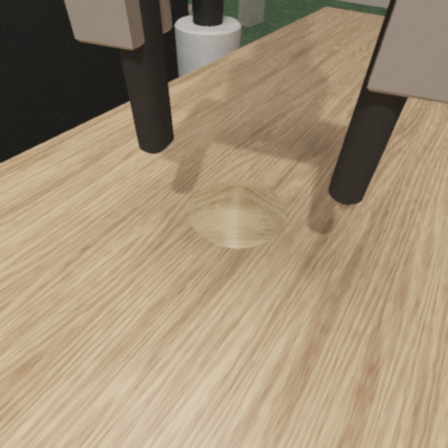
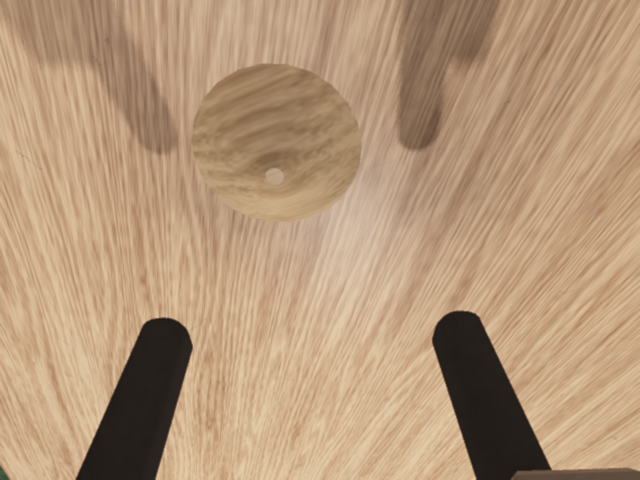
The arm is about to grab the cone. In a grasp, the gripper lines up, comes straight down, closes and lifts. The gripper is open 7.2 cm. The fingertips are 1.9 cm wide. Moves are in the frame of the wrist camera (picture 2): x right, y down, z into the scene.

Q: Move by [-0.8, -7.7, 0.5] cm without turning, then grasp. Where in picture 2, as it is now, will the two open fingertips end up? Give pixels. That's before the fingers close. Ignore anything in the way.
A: [171, 82] and [401, 80]

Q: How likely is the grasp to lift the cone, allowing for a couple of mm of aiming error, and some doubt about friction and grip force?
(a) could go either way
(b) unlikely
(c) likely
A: b
